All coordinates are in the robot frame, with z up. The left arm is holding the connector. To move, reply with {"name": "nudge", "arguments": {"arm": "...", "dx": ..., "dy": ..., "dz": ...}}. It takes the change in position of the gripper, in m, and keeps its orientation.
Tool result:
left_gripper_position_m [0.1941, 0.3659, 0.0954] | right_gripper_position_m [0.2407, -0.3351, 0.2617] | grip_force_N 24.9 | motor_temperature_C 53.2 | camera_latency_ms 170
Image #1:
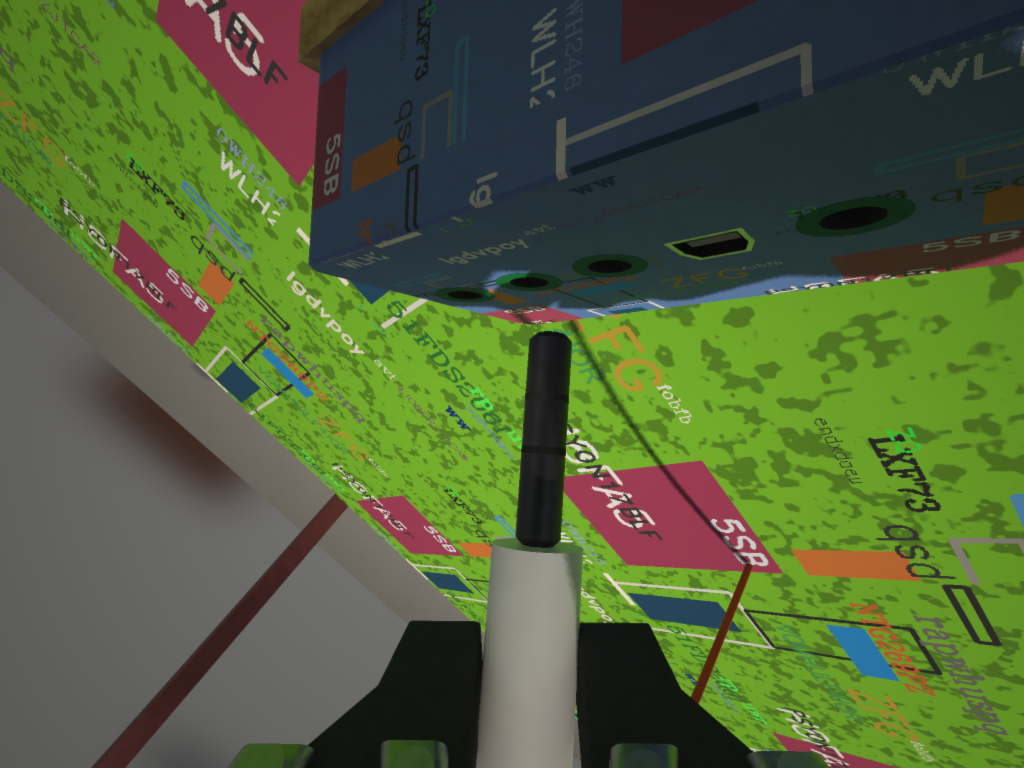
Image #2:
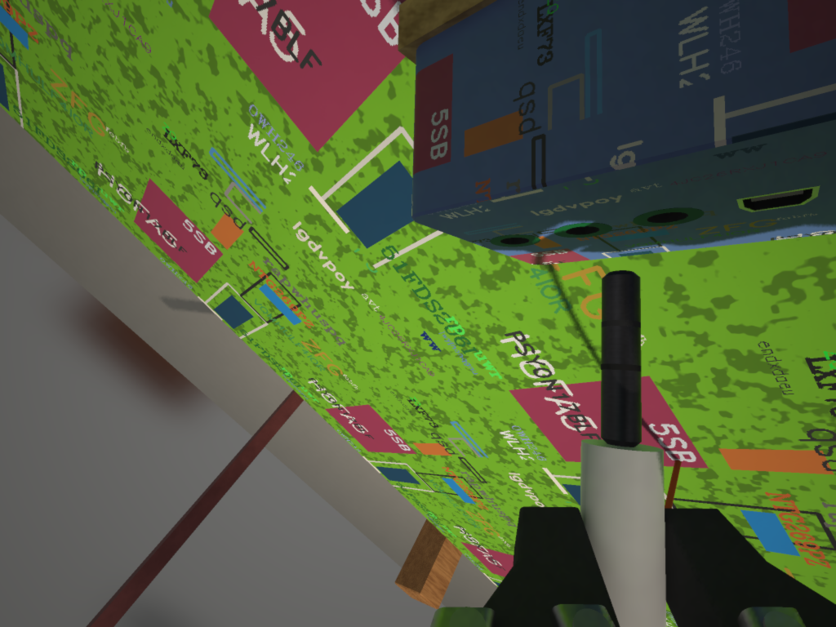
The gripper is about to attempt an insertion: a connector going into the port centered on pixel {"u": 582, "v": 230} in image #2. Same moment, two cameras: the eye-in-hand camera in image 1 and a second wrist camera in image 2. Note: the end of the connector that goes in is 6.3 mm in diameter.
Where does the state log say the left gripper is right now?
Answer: [0.1941, 0.3659, 0.0954]

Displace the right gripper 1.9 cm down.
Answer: {"name": "nudge", "arguments": {"arm": "right", "dx": 0.0000, "dy": 0.0000, "dz": -0.0190}}
